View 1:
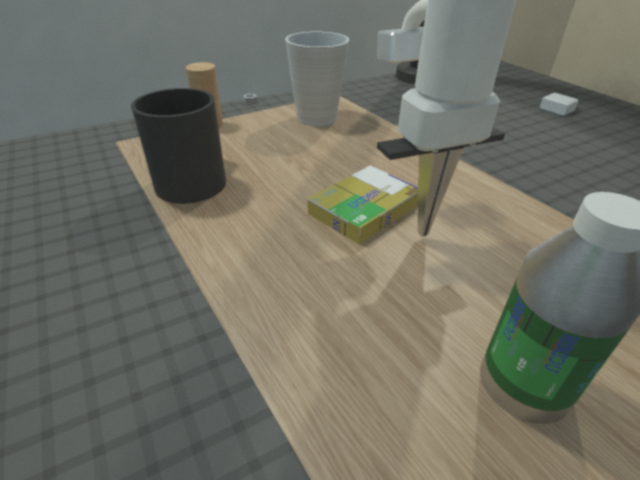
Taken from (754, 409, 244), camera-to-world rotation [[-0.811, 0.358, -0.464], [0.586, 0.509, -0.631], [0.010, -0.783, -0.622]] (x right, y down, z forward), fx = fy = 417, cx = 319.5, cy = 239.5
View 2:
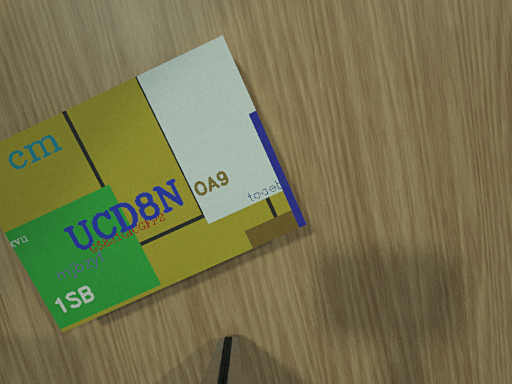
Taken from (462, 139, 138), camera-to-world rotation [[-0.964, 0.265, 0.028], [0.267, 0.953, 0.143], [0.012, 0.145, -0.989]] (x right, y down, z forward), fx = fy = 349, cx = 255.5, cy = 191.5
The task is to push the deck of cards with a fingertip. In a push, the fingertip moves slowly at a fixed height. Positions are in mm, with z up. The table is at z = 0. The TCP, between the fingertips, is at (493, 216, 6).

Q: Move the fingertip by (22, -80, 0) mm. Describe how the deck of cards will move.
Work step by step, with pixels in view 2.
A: The push goes from (228, 344) to (113, 169).
In view 2, it goes mostly up.
The center of mass is at (146, 189).
The push's line passes left of the center of mass.
Pushing up, left of the center of mass, turns it clockwise.
Answer: It slides, and turns clockwise by about 25° (seen from above).
